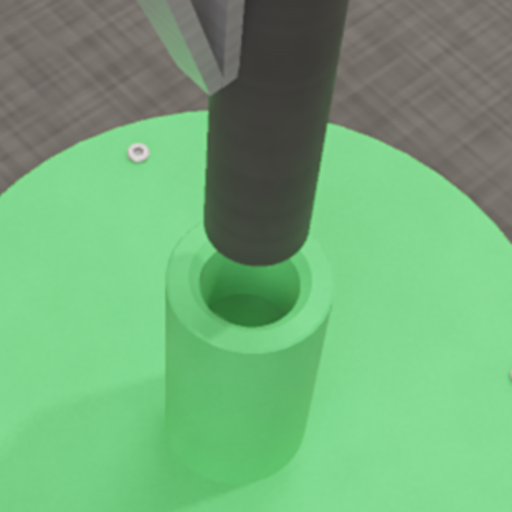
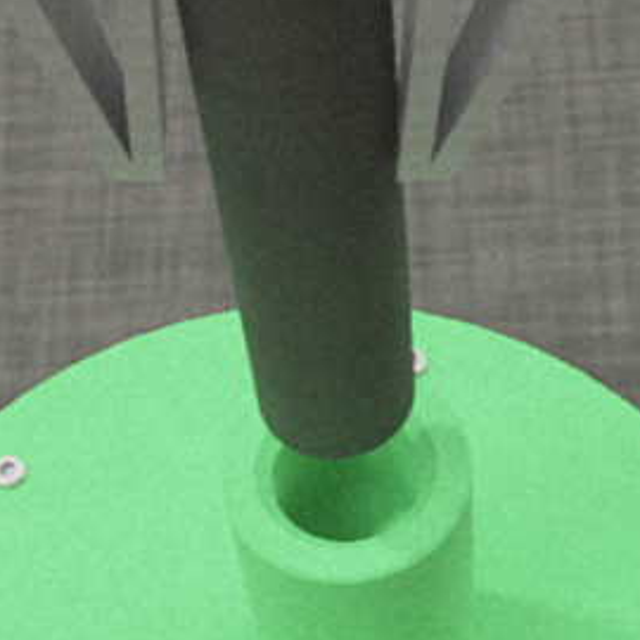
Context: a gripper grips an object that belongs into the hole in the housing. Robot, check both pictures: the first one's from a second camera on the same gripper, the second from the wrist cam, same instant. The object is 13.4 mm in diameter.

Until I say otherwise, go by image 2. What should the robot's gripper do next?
It's lined up and straight, so guide it straight in.
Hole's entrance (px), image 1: (250, 277)
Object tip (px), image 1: (256, 221)
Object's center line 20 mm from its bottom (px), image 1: (268, 116)
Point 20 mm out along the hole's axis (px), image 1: (260, 186)
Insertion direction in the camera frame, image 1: [-0.07, 0.51, 0.86]
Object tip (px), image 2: (335, 390)
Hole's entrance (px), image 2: (345, 467)
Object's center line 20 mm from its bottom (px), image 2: (317, 246)
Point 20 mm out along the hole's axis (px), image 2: (329, 344)
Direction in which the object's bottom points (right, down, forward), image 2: [0.10, 0.43, 0.90]
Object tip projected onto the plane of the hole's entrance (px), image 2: (345, 466)
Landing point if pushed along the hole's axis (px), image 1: (250, 278)
